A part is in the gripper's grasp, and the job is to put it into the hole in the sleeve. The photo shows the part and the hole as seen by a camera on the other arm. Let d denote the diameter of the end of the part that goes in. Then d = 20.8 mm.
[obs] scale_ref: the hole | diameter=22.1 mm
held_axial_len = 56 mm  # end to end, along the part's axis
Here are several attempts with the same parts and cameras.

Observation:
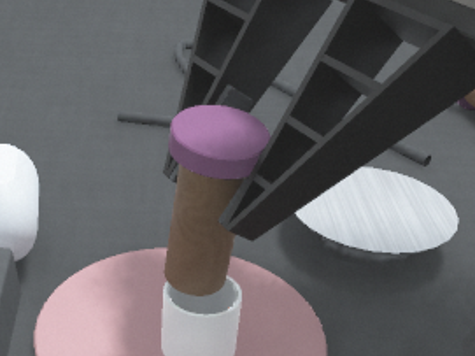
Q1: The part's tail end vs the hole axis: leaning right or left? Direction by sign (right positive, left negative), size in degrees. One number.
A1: 4
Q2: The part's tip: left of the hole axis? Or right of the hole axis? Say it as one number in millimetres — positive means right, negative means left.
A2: -3.0
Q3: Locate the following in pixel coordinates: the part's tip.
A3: (195, 274)

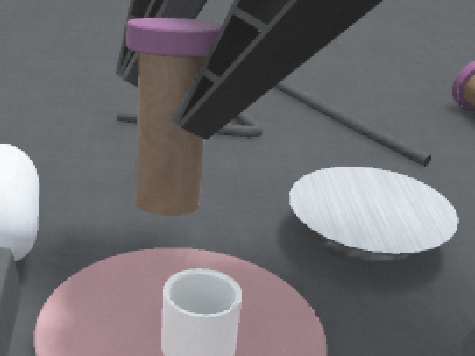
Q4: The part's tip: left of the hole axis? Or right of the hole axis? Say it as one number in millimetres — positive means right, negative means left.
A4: -13.5
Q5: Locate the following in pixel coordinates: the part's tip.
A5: (167, 204)

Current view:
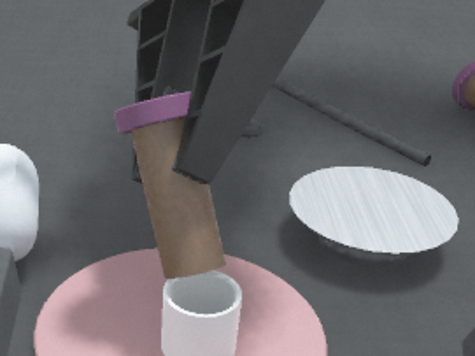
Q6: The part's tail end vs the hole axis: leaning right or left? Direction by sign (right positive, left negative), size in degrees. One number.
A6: -17
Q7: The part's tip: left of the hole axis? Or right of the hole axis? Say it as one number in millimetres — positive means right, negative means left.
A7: -3.1
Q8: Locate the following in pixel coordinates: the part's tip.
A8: (195, 270)

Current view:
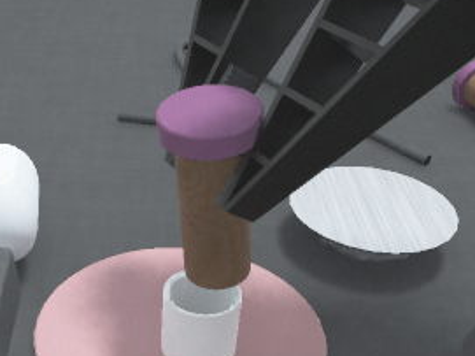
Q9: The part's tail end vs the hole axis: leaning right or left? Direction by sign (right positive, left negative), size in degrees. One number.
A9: -6
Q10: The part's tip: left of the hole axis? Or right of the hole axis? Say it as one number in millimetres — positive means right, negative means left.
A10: 4.0
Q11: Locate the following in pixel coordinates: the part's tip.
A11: (217, 267)

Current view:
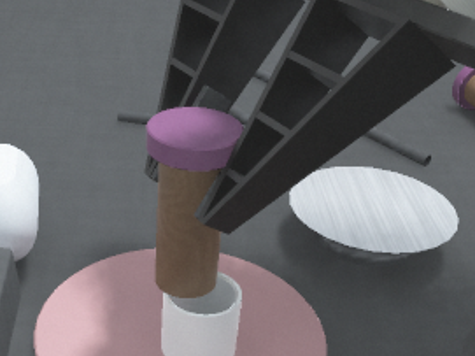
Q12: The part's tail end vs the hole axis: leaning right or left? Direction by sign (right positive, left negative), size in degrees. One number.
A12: 0
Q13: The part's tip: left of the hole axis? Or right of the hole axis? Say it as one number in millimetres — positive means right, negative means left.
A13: -6.0
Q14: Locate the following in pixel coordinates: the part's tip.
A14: (185, 279)

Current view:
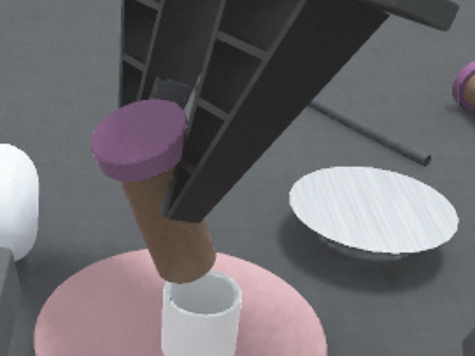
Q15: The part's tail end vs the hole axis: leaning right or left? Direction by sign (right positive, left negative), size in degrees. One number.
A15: -17
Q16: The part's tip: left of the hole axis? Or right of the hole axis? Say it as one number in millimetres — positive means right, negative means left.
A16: -6.3
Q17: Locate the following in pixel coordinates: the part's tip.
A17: (186, 260)

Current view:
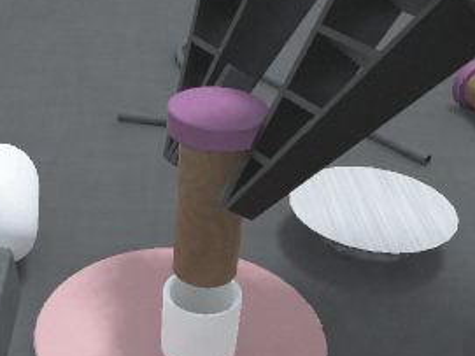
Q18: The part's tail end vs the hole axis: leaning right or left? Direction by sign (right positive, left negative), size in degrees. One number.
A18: 0
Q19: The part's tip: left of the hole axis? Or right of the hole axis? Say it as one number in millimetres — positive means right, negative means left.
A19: 0.0
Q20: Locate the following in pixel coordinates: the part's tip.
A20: (204, 268)
